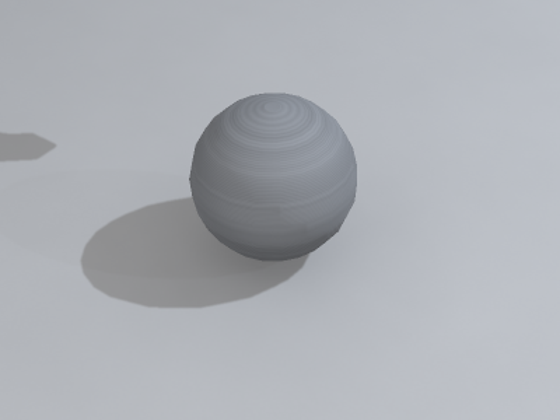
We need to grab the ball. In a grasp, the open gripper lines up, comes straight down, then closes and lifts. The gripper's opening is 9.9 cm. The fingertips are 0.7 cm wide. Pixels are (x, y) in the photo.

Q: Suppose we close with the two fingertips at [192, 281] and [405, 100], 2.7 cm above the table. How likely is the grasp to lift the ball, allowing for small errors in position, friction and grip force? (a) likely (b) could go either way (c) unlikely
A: b
